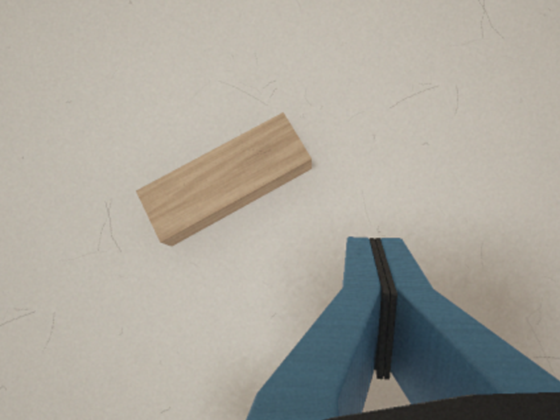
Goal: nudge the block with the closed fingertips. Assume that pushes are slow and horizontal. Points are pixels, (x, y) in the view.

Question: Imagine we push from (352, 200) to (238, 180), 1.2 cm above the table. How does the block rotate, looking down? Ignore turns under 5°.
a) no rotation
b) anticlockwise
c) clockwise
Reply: b
